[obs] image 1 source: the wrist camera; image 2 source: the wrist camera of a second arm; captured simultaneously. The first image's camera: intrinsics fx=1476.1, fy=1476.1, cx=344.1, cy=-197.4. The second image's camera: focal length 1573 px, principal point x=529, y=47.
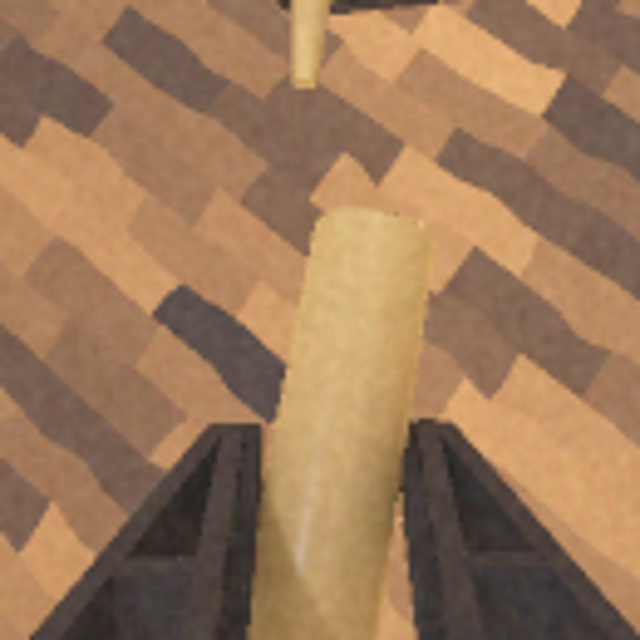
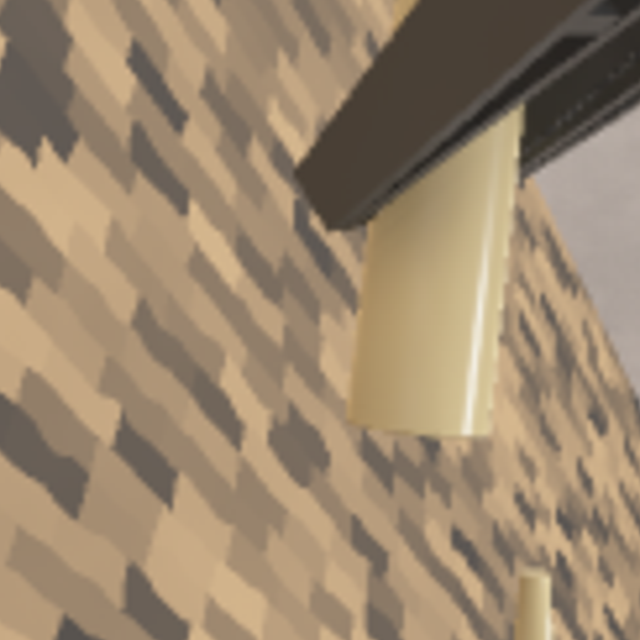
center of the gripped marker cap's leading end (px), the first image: x=375, y=232
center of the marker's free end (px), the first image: x=304, y=84
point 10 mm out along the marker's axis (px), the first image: x=294, y=182
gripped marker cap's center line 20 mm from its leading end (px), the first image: x=338, y=448
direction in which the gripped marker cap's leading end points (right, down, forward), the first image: [0.18, -0.78, 0.60]
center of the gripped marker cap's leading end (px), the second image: x=416, y=429
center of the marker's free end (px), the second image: x=534, y=572
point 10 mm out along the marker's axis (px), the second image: x=537, y=448
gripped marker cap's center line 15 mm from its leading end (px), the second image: x=437, y=242
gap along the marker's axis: 12 mm
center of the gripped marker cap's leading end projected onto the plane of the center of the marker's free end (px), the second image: x=412, y=580
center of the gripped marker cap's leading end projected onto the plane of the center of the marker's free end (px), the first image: x=382, y=118
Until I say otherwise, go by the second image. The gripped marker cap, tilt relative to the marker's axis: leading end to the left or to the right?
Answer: left
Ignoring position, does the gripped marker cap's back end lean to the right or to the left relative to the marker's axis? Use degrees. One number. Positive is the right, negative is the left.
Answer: 4.7
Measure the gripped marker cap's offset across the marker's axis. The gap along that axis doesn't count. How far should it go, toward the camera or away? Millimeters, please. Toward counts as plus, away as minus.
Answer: -3 mm
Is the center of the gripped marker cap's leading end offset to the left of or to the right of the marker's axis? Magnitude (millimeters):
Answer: left, 10 mm
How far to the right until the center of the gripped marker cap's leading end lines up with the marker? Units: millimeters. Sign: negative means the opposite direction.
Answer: 10
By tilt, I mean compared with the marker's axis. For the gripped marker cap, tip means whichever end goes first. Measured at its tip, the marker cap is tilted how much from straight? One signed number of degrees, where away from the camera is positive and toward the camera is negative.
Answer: -4.1°
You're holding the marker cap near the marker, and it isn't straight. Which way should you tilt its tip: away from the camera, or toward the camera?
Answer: away
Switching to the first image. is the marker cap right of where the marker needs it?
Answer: yes
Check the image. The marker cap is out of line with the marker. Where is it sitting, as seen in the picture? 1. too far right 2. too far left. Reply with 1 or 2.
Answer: 1
